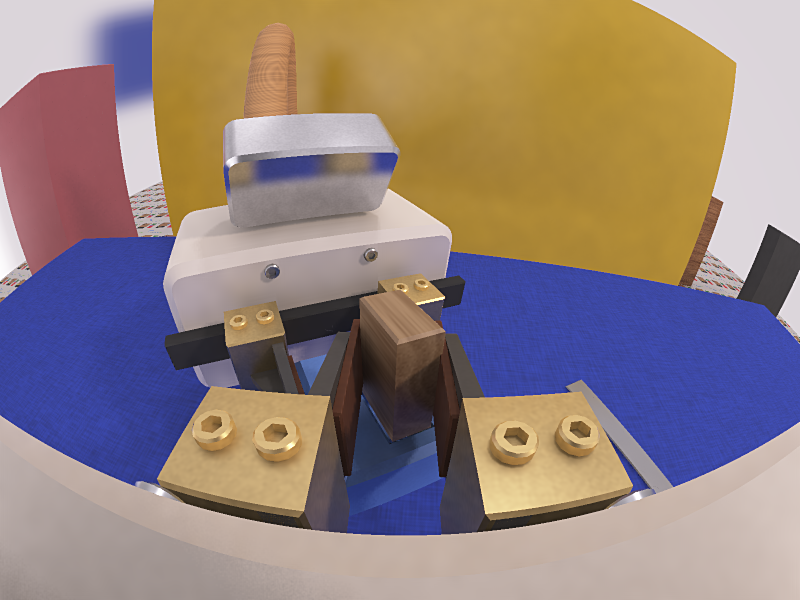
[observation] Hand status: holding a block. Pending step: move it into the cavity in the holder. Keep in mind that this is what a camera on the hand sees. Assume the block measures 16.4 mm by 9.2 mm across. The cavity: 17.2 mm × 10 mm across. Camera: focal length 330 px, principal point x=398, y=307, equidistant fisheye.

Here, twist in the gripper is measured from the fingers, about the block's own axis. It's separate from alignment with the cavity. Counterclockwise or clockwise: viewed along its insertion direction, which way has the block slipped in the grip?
It has slipped counterclockwise in the grip.

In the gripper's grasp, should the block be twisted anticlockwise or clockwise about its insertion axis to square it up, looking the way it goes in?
Clockwise

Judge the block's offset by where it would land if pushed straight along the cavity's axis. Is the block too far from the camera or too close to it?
Too close to the camera, by 2.4 mm.
